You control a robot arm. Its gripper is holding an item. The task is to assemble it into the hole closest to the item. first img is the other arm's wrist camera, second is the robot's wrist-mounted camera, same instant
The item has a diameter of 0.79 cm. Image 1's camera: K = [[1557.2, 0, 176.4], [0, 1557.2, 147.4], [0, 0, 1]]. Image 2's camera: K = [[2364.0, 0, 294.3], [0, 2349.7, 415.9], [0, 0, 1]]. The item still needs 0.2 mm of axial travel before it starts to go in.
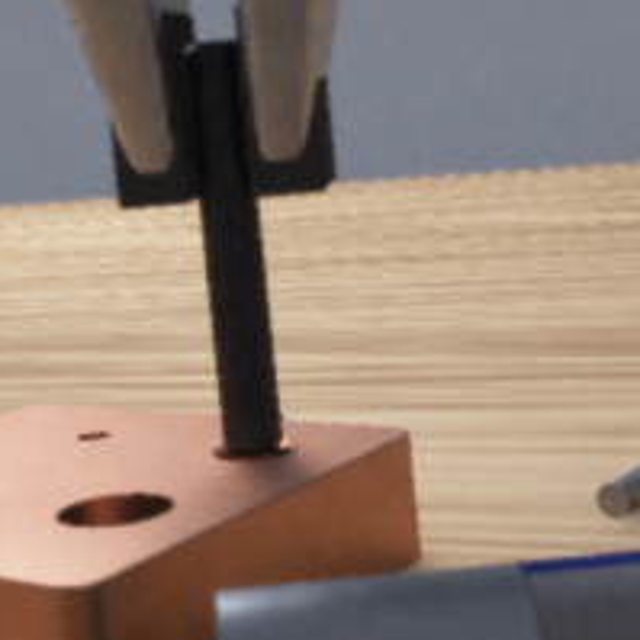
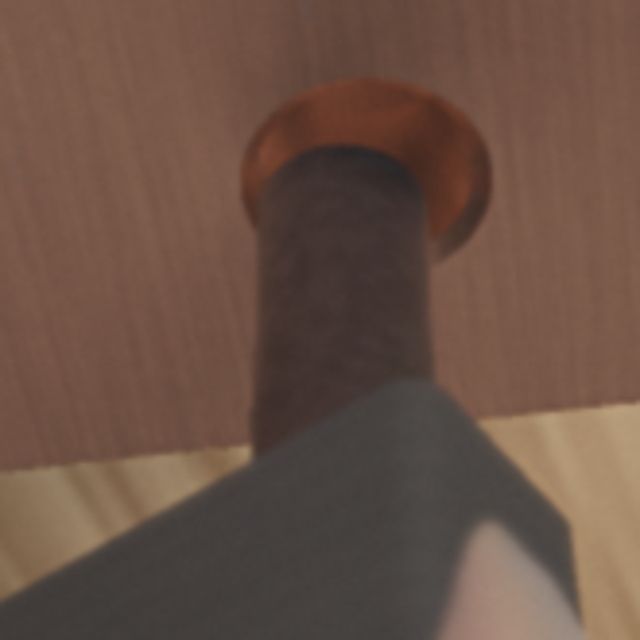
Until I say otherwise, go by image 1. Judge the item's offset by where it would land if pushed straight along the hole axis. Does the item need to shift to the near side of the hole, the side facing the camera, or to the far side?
far
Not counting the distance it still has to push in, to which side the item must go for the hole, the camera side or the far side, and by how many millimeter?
To the far side, 1.4 mm.
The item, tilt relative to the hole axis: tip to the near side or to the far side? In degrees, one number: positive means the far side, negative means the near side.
0
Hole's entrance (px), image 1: (256, 449)
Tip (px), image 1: (254, 450)
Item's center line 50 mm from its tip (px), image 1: (215, 70)
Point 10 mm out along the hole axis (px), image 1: (248, 374)
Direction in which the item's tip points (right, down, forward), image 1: [0.10, 0.99, 0.04]
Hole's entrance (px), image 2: (366, 184)
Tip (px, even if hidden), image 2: (341, 199)
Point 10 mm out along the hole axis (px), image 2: (370, 318)
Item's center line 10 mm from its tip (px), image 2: (343, 334)
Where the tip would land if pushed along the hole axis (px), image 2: (341, 197)
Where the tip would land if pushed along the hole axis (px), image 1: (254, 451)
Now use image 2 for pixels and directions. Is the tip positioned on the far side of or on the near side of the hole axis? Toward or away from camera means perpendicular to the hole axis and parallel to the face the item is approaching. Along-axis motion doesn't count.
Far side
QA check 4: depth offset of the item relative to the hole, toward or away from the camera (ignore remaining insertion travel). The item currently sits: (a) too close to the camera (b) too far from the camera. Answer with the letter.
b
